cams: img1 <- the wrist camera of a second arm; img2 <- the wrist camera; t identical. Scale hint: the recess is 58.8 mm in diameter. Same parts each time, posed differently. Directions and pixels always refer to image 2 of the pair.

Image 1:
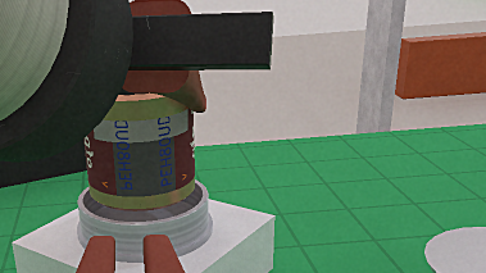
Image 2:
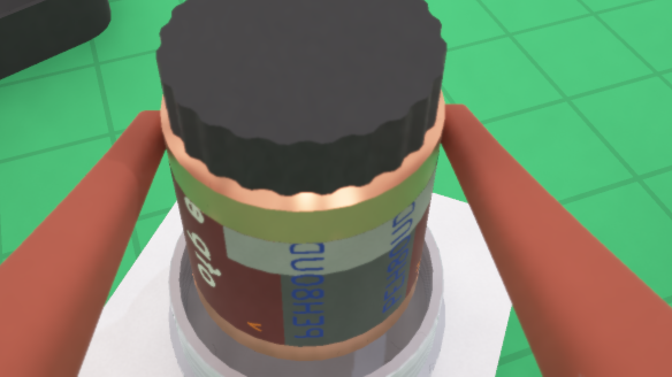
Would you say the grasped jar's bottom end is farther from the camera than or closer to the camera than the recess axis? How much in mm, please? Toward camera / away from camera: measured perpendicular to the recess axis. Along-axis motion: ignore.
0 mm
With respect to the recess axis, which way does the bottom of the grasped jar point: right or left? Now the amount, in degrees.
0 degrees
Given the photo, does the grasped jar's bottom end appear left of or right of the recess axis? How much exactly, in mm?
0 mm
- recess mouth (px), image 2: [305, 265]
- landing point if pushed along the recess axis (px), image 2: [305, 265]

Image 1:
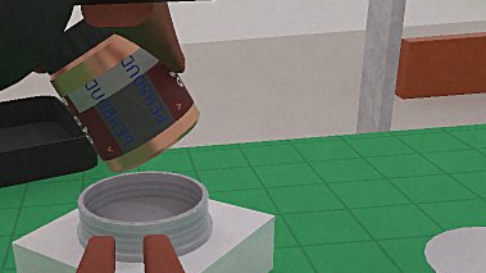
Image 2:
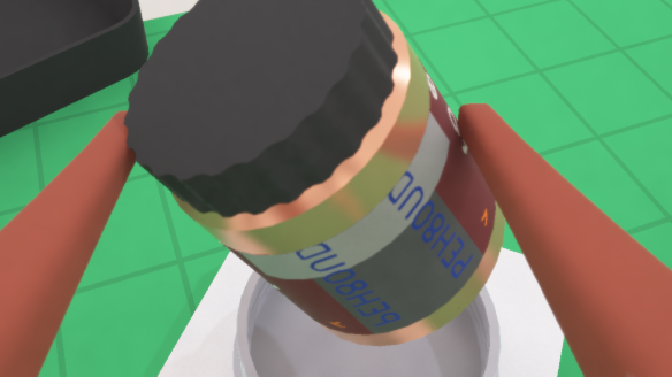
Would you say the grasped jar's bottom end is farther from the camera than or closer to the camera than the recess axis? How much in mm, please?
farther, 8 mm
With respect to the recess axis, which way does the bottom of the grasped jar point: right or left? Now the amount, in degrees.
right, 28 degrees
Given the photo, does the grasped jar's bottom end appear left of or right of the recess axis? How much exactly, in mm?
right, 5 mm
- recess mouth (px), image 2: [367, 319]
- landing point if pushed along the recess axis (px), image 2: [389, 294]

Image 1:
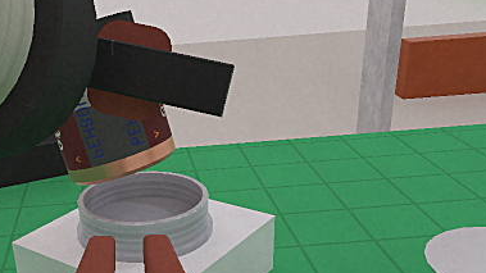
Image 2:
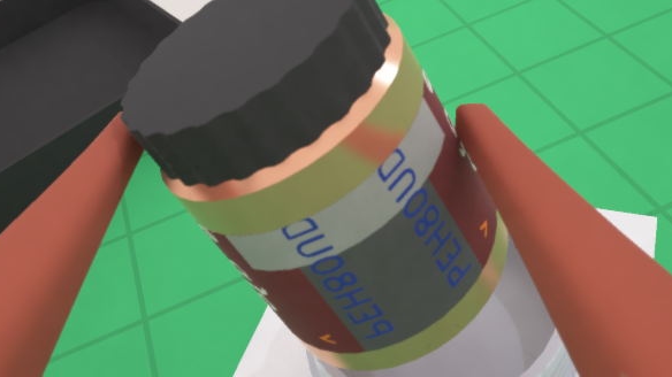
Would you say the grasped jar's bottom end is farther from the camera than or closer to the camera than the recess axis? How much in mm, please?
closer, 6 mm
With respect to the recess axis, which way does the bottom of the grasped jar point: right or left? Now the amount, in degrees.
right, 16 degrees
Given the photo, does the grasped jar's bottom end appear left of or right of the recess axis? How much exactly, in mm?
left, 7 mm
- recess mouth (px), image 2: [429, 285]
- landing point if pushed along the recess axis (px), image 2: [407, 312]

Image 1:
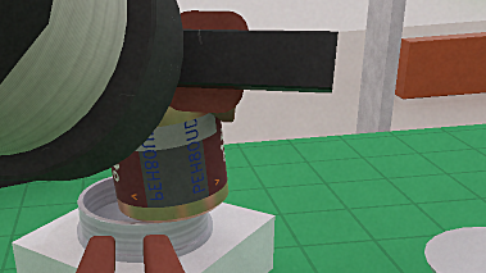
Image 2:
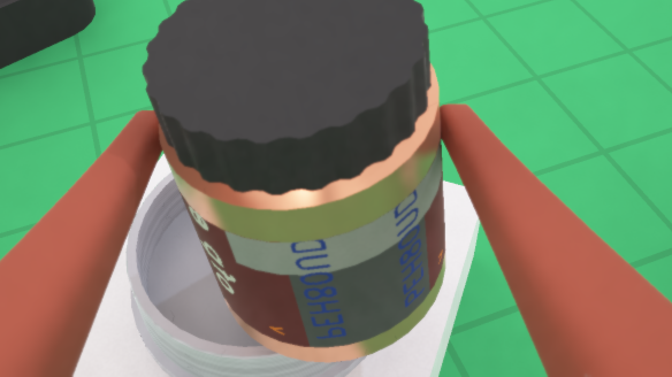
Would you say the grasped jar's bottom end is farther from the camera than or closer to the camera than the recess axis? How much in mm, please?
closer, 12 mm
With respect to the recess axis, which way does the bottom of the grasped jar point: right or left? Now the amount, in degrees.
right, 6 degrees
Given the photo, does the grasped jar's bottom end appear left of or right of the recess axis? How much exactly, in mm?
right, 17 mm
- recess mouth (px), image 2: [257, 233]
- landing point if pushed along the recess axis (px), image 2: [332, 266]

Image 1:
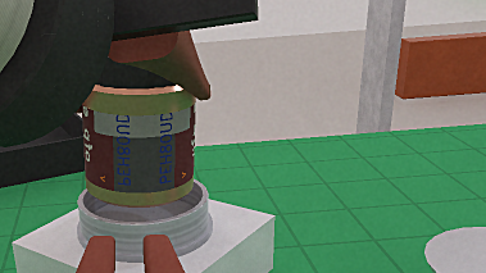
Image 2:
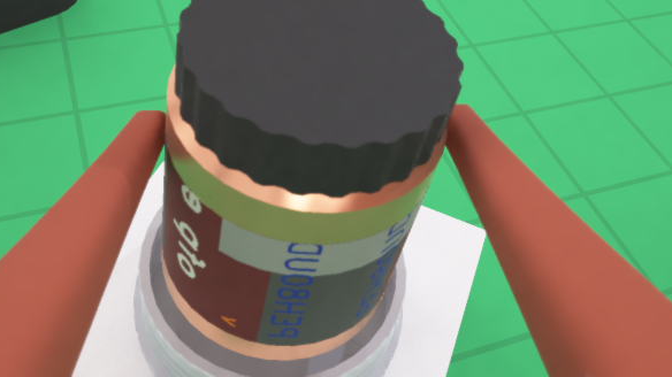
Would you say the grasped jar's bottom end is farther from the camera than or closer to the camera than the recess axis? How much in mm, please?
closer, 3 mm
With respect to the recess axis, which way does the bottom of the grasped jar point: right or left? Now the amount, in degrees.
left, 3 degrees
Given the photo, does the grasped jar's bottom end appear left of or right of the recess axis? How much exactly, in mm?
0 mm
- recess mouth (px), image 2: [274, 258]
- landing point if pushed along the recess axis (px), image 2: [273, 270]

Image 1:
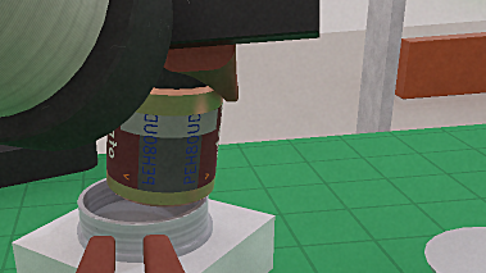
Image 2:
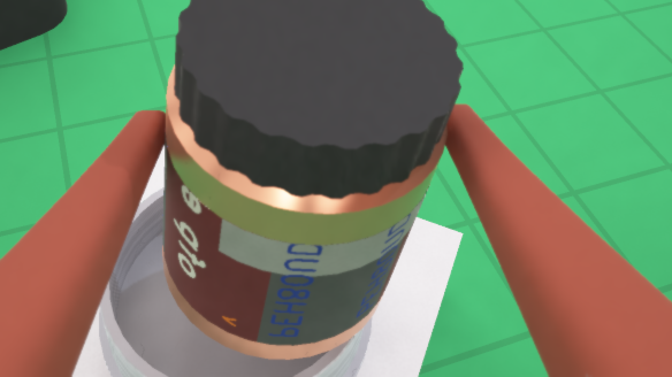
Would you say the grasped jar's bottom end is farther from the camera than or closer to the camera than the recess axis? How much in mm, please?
closer, 1 mm
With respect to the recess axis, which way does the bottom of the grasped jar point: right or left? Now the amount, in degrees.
left, 6 degrees
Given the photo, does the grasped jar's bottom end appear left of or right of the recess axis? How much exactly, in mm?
right, 9 mm
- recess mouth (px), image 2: [236, 268]
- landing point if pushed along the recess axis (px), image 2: [275, 271]
